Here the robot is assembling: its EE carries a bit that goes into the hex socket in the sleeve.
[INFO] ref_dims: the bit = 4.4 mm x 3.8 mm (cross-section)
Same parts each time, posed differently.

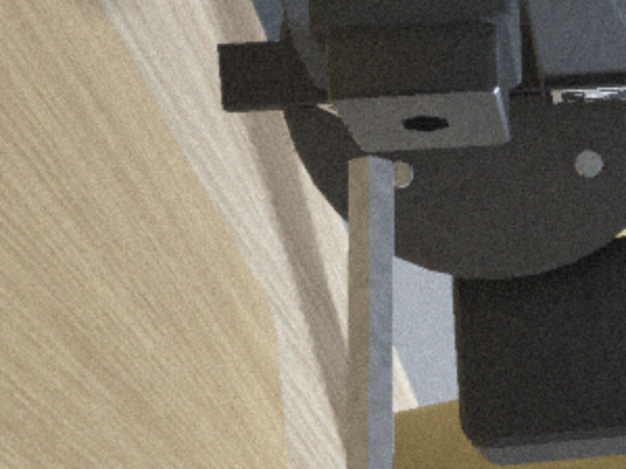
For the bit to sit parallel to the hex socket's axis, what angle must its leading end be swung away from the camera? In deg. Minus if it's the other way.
-6

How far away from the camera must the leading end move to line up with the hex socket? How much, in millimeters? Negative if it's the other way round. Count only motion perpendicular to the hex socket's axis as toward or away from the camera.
+4.9

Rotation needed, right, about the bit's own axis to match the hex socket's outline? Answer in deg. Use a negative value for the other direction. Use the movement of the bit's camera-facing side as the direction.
-8

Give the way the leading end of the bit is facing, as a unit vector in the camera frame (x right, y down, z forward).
[-0.04, -0.97, 0.25]

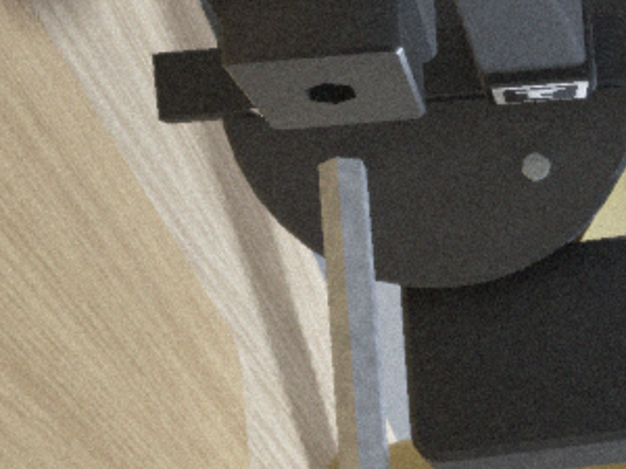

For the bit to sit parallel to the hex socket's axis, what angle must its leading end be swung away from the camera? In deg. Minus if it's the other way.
-3

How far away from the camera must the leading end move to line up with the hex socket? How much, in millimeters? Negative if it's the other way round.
+0.8

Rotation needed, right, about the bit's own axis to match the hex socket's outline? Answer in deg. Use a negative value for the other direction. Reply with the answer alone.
+1

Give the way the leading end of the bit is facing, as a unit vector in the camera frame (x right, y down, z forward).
[-0.12, -0.97, 0.23]

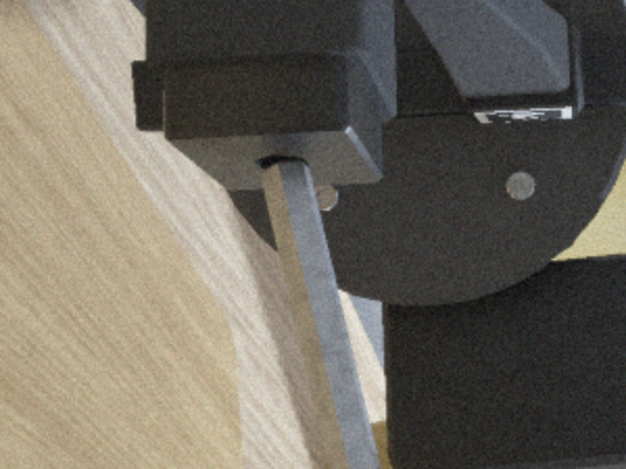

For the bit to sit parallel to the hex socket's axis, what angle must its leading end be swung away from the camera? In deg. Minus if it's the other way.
-3

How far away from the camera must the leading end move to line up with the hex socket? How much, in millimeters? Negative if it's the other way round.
+1.4

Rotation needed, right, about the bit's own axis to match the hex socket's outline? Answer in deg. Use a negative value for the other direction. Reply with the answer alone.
0

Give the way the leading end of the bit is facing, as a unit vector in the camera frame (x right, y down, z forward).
[-0.26, -0.96, 0.14]

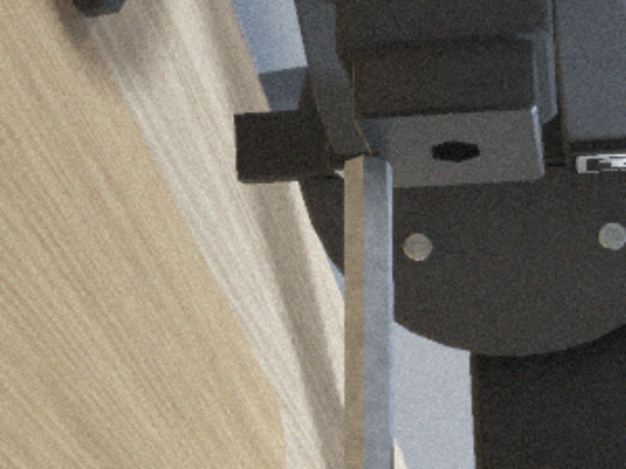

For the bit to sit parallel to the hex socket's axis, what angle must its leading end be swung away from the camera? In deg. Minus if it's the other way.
0

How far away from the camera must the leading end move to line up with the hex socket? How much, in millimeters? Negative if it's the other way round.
-1.7

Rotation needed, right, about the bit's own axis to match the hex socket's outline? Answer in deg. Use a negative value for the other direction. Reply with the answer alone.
0

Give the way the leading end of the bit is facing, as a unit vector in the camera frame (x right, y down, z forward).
[-0.05, -0.97, 0.25]

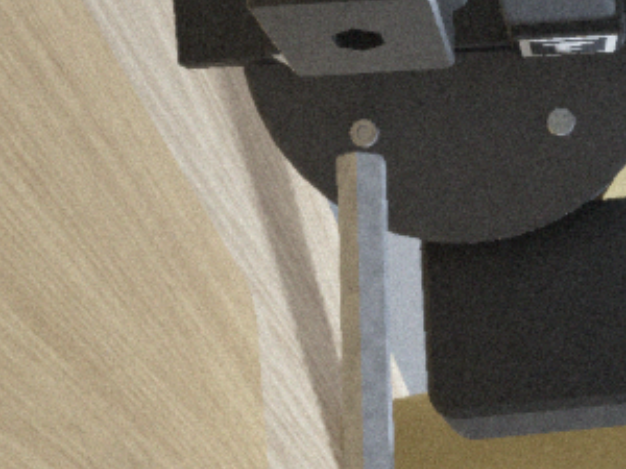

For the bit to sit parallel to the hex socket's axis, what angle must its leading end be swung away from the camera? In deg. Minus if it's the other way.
0

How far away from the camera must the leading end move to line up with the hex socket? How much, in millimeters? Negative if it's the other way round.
0.0

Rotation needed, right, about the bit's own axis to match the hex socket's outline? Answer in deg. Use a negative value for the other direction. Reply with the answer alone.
0

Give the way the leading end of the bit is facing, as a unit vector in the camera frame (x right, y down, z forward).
[-0.05, -0.99, 0.14]
